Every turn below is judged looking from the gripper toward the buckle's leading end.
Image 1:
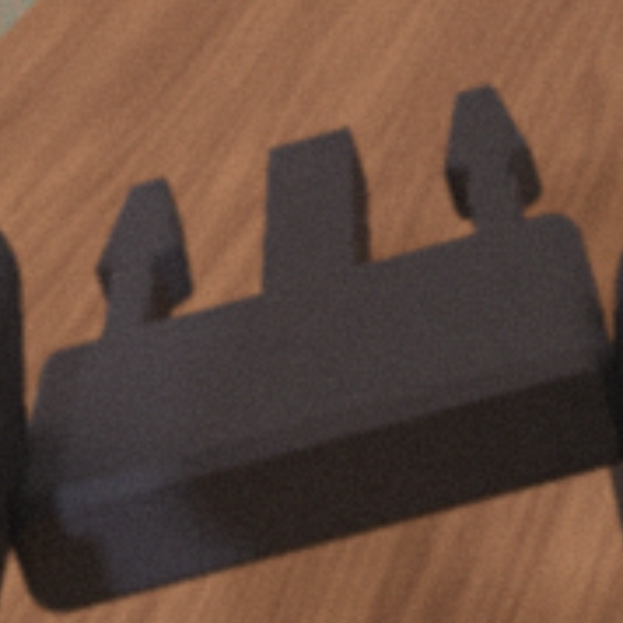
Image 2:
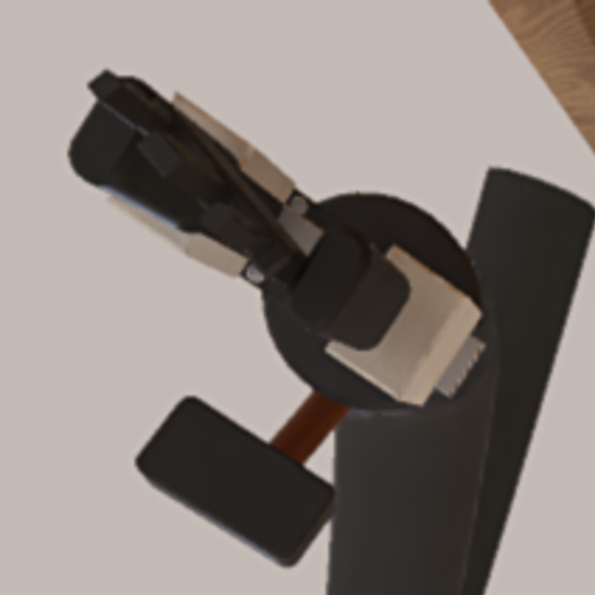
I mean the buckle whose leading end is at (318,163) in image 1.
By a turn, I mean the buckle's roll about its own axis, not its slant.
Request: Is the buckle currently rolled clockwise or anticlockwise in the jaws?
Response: anticlockwise
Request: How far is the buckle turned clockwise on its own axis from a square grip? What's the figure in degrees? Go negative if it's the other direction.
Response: -17
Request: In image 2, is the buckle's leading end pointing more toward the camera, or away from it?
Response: toward
